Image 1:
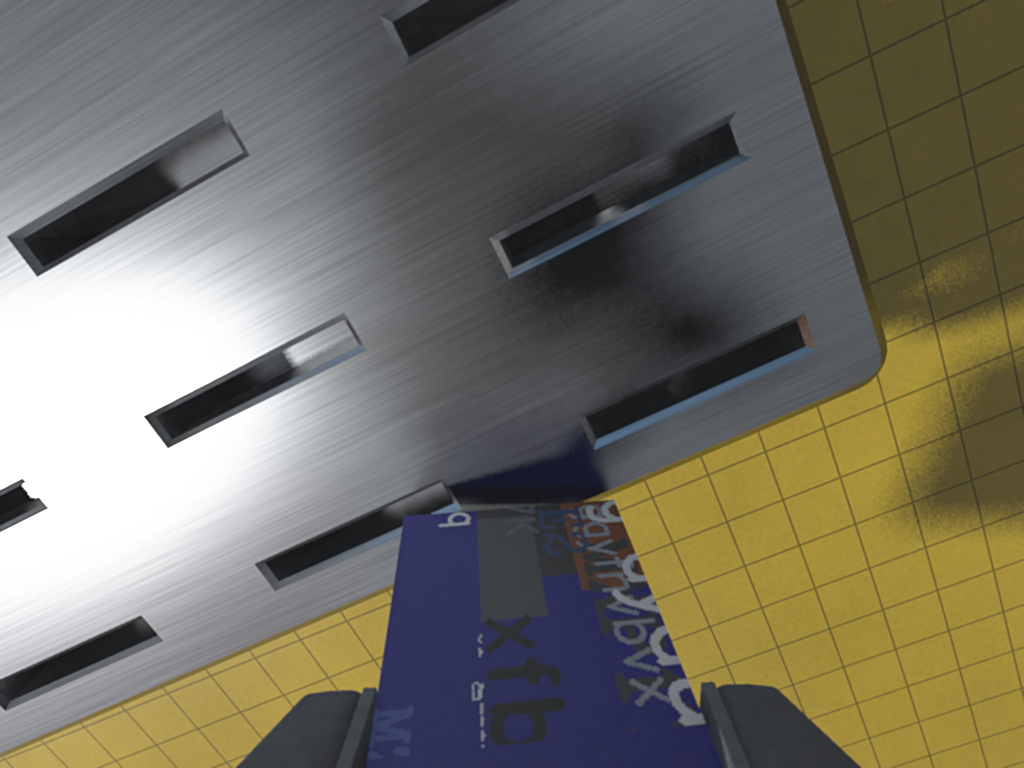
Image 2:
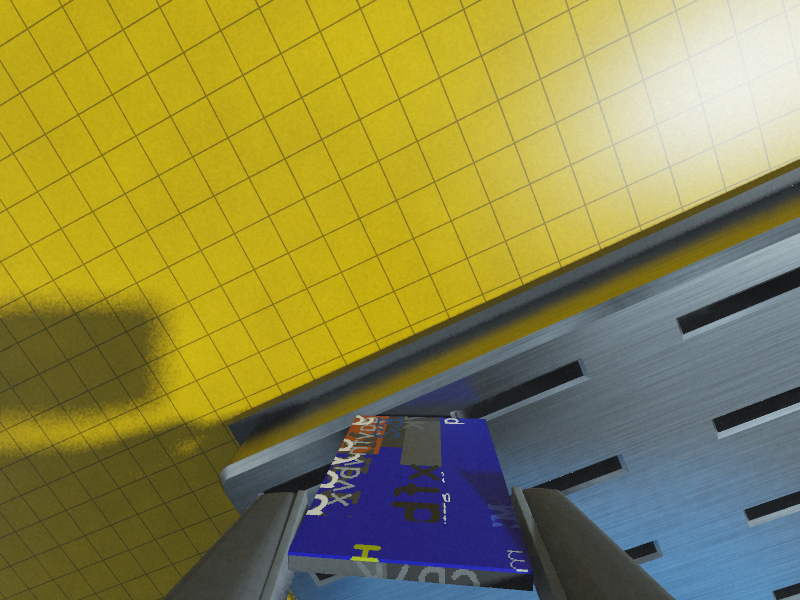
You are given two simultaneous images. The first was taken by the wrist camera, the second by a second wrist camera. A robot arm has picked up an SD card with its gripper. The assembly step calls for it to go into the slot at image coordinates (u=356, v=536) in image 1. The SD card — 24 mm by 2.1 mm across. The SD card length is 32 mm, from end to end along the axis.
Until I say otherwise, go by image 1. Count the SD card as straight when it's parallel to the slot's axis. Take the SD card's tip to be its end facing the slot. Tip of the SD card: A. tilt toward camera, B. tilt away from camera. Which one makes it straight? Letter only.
B
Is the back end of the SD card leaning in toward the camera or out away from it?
away
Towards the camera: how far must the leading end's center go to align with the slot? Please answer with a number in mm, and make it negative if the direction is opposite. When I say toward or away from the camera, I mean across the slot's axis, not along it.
-9
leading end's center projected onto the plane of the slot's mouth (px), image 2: [419, 415]
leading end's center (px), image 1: [510, 514]
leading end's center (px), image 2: [419, 422]
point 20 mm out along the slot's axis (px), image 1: [294, 670]
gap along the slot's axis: 2 mm
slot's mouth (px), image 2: [518, 396]
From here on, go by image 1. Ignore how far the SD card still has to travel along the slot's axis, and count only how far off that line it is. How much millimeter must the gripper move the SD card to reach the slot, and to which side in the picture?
17 mm to the left
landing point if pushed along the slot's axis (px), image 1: [510, 503]
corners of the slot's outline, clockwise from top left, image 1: [262, 565], [440, 485], [453, 506], [276, 585]
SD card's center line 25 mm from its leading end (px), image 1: [537, 728]
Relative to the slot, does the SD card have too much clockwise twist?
Yes.
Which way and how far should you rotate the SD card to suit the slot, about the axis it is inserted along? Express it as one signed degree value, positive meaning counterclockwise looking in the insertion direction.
+24.3°
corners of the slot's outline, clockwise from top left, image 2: [454, 414], [579, 362], [585, 377], [461, 428]
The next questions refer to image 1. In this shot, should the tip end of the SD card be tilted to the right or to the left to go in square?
It should be tilted to the right.
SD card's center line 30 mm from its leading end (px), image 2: [406, 555]
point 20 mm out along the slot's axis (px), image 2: [565, 469]
